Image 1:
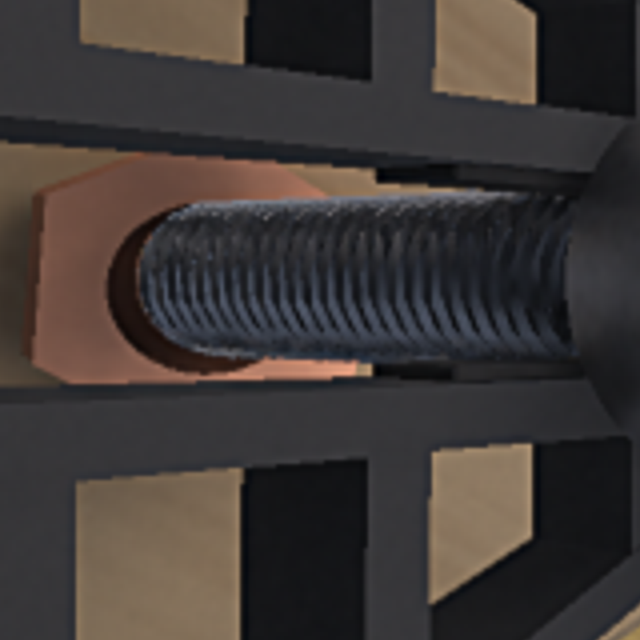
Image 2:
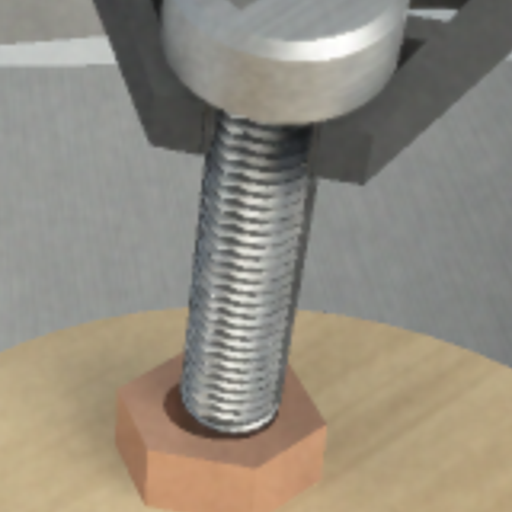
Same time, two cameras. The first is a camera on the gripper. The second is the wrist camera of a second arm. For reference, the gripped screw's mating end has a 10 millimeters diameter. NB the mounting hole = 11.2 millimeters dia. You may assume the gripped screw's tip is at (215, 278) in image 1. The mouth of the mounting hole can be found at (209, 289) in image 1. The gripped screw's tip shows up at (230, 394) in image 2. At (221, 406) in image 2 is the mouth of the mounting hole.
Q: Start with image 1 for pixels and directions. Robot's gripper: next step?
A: Swing the gripped screw's rear end 18° left and 3° down in the image, pivoting on its tip. Move the gripped screw 0.8 mm down in the image. Then slide it straight in.
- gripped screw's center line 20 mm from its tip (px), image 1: (400, 279)
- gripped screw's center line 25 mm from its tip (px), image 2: (253, 224)
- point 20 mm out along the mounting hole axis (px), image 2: (234, 229)
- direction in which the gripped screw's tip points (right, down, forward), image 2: [-0.03, 0.60, 0.80]
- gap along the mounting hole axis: 1.6 mm
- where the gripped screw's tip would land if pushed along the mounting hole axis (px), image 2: (229, 407)
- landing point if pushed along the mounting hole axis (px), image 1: (210, 276)
